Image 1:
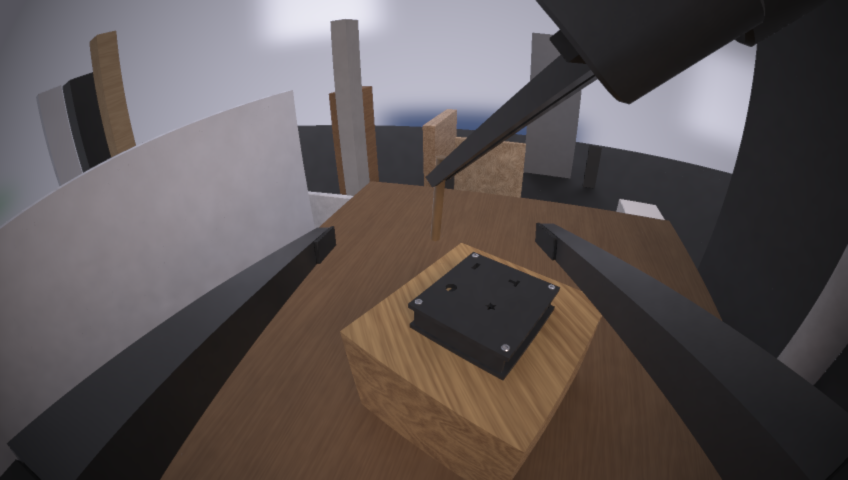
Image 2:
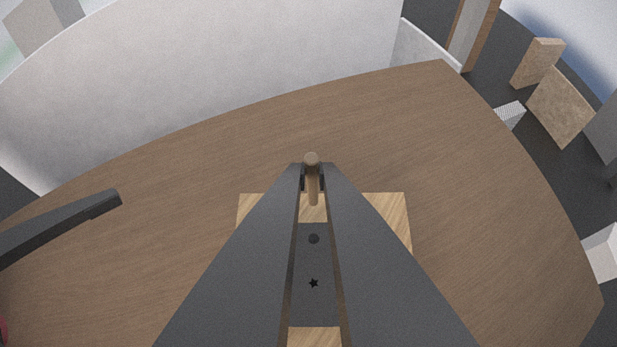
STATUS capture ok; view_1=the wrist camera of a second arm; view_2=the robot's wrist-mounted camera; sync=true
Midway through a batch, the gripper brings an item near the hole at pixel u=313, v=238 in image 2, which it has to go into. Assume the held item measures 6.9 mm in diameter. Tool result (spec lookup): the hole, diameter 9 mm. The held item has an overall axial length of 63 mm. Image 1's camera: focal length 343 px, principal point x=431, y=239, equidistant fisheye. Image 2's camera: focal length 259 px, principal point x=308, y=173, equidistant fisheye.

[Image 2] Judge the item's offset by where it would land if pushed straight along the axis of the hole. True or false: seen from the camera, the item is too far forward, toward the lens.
False

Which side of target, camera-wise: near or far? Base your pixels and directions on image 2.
Far.

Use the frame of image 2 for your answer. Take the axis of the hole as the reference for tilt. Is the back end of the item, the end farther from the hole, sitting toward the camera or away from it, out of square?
Toward the camera

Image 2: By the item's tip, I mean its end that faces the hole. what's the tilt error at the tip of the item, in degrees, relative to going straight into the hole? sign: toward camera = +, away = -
-6.1°
